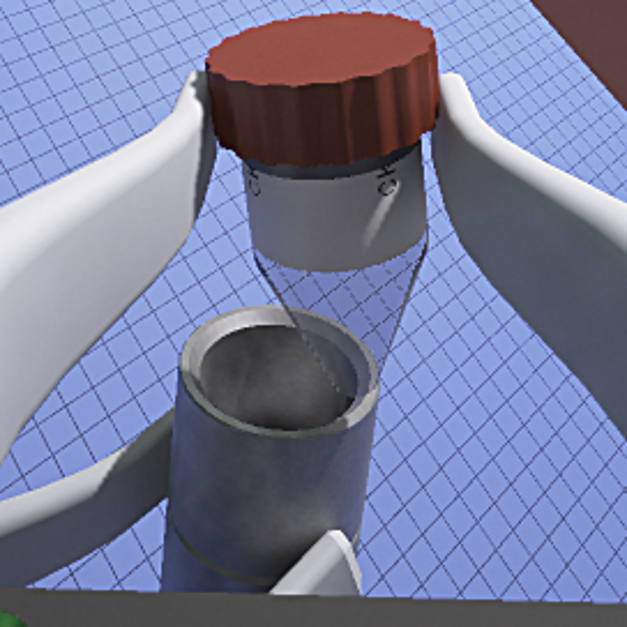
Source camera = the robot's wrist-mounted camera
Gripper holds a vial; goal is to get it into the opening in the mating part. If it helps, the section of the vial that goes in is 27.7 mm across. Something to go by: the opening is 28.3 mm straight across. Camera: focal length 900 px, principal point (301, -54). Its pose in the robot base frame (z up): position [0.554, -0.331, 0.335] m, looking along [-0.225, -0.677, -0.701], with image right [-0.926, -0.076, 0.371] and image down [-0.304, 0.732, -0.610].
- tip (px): (355, 382)
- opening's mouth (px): (280, 363)
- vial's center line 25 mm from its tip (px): (340, 241)
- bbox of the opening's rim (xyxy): [200, 315, 359, 421]
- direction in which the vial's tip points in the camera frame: [0.11, 0.98, 0.19]
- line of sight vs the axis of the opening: 53 degrees
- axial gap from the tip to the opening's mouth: 7.5 mm
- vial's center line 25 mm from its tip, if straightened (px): (374, 242)
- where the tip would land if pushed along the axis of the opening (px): (350, 422)
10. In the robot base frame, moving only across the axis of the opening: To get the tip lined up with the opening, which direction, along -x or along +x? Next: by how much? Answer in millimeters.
9.3 mm +x
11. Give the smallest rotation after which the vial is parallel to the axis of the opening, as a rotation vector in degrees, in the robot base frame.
[-2, -10, -7]
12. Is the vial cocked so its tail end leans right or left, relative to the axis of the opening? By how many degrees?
12 degrees left
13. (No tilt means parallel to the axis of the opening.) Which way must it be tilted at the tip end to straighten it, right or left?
left
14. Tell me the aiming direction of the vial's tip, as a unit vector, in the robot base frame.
[-0.44, 0.58, -0.69]
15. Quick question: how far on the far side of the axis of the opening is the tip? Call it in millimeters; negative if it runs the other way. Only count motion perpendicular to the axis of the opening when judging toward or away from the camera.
-11.8
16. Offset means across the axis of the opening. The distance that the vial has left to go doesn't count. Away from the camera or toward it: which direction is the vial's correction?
Away from the camera.
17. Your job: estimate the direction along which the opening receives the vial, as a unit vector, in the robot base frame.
[-0.25, 0.58, -0.77]
